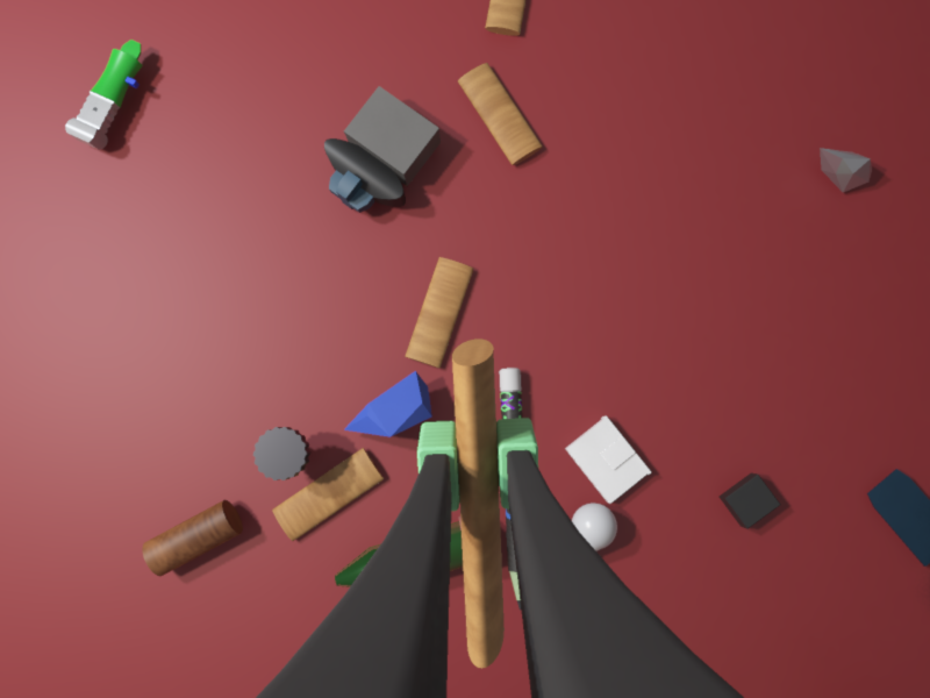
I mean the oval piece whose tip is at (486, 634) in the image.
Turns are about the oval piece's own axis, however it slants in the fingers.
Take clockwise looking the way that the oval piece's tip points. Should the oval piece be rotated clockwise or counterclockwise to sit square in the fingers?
Counterclockwise

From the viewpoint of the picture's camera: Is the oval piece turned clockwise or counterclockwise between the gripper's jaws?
Clockwise

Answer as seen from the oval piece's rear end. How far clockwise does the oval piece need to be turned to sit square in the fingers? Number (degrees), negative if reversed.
-6

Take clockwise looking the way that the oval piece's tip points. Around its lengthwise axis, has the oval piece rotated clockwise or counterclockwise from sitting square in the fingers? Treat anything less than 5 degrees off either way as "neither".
Clockwise
